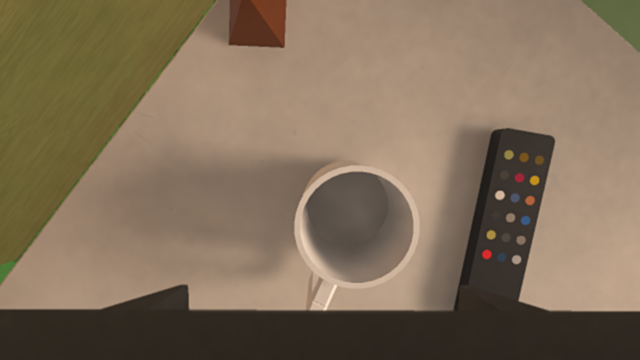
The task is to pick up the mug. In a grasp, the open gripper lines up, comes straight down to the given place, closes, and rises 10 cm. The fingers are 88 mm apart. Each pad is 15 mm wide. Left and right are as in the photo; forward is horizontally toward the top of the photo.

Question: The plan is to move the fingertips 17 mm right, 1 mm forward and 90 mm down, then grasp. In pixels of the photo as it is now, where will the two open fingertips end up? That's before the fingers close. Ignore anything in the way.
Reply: (276, 236) and (429, 236)

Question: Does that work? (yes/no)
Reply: no

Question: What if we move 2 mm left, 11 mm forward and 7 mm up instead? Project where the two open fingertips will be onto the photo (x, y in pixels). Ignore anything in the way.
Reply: (173, 280) and (462, 281)

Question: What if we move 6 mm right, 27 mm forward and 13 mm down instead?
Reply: (216, 216) and (463, 216)

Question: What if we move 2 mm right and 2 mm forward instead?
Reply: (196, 301) and (465, 301)
